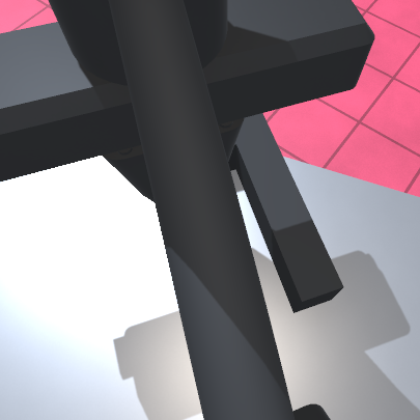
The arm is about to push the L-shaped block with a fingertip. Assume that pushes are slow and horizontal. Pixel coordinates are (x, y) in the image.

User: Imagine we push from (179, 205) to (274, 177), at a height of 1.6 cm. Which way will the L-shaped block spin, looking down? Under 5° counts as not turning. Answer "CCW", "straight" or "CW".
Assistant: straight

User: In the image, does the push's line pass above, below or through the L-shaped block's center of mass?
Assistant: Through it
